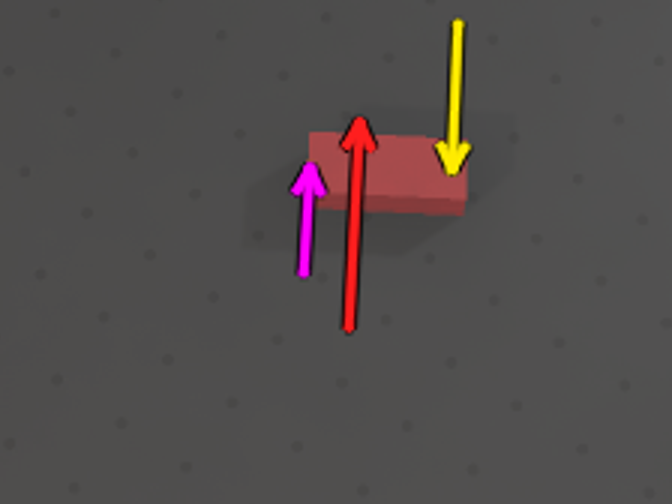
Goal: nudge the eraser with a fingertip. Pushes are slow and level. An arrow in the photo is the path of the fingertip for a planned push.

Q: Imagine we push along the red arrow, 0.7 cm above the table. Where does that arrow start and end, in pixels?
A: From (348, 328) to (359, 122)

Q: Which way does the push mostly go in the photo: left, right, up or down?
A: up

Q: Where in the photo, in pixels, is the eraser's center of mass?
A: (387, 174)

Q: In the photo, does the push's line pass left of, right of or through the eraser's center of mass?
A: Left of it

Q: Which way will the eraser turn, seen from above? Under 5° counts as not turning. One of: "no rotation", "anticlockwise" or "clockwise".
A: clockwise
